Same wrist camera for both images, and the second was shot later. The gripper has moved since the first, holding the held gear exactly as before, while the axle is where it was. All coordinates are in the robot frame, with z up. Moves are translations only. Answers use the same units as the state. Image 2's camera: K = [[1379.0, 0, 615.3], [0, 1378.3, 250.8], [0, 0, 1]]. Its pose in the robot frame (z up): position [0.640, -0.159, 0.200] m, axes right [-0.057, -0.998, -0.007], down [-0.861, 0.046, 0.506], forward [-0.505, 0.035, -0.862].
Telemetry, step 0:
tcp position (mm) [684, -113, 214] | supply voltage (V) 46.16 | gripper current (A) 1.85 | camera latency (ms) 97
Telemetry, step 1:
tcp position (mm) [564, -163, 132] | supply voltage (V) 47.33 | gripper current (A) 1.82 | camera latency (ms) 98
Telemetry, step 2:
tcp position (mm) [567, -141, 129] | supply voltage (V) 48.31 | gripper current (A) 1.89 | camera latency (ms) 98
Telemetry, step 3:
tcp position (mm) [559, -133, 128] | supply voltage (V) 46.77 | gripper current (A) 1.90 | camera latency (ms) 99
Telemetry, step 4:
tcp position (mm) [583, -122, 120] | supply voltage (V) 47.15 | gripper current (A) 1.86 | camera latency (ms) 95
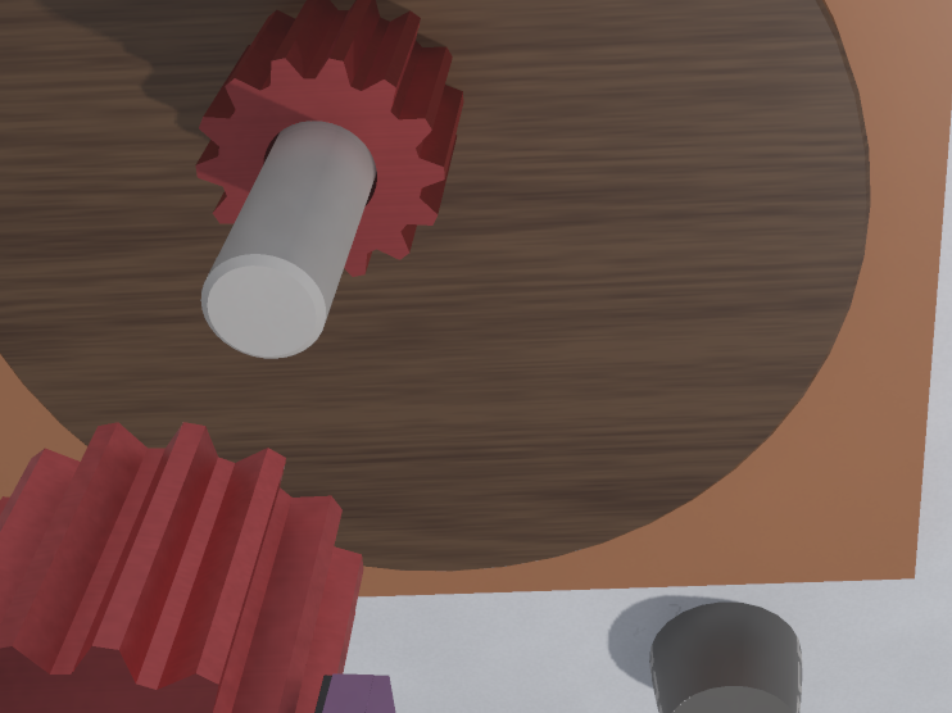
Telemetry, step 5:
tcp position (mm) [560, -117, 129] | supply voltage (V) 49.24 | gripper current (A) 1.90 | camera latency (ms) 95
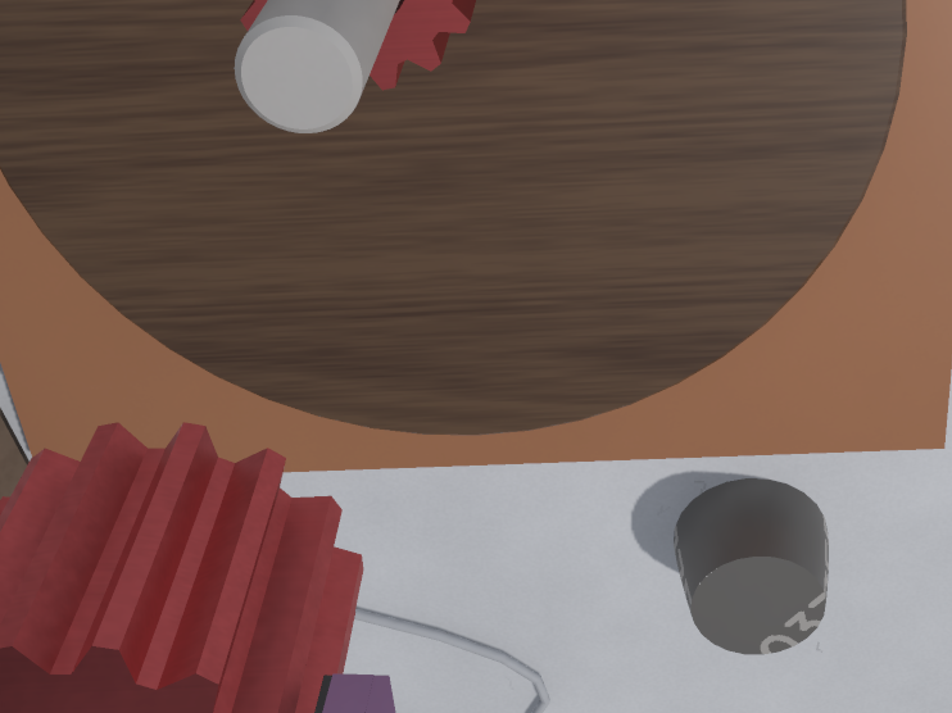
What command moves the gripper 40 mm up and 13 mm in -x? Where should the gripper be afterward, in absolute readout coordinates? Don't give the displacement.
[547, -117, 169]

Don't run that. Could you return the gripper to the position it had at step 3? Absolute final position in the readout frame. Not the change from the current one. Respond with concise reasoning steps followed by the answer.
Now at [560, -117, 129]
Move by [-1, -16, -1]
x: 560 - 1 = 559
y: -117 - 16 = -133
z: 129 - 1 = 128
Answer: [559, -133, 128]
